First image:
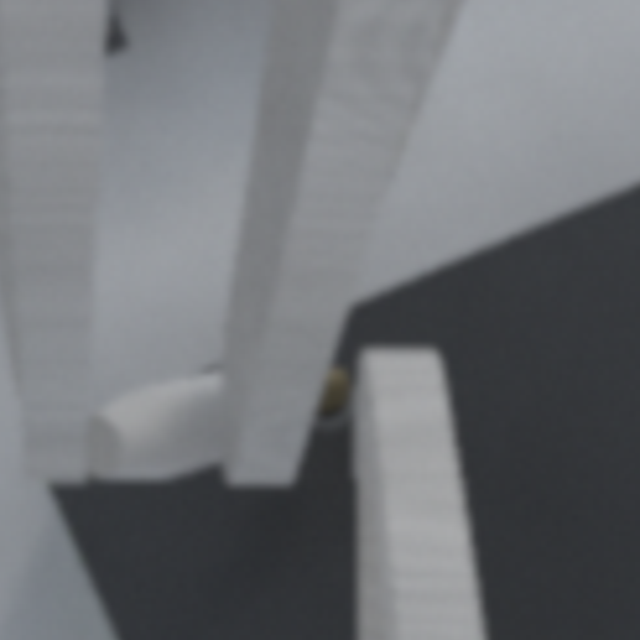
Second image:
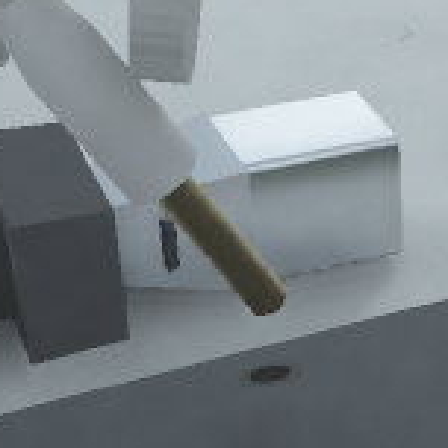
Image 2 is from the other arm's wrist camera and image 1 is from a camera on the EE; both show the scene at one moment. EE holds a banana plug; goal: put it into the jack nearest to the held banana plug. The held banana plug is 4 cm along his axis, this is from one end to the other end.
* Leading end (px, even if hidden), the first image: (336, 387)
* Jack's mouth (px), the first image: (326, 398)
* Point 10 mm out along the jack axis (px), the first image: (320, 377)
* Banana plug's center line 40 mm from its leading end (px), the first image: (100, 446)
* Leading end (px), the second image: (273, 304)
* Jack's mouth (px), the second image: (269, 374)
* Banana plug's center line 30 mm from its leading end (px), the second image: (81, 79)
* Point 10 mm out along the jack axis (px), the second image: (255, 278)
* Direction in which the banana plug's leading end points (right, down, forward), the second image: [0.54, 0.65, 0.54]
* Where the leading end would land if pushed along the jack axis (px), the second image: (283, 374)
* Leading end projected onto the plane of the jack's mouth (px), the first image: (340, 402)
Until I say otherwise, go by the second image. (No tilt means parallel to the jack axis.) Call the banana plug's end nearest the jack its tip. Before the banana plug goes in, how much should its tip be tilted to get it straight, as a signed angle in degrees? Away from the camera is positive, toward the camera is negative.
-15.7°
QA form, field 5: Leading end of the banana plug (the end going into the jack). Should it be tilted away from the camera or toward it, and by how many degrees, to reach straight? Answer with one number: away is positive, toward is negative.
-15.7°
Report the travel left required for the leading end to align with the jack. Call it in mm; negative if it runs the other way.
+1.3
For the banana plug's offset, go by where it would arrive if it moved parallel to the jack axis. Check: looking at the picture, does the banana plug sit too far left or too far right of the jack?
Too far right
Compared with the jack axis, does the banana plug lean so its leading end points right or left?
Right
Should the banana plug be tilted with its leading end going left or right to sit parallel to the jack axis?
Left
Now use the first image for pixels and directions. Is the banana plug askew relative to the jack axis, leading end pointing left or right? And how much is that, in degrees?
Right, 25.2°
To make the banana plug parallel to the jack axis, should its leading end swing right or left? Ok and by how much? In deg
Left, 25.2°
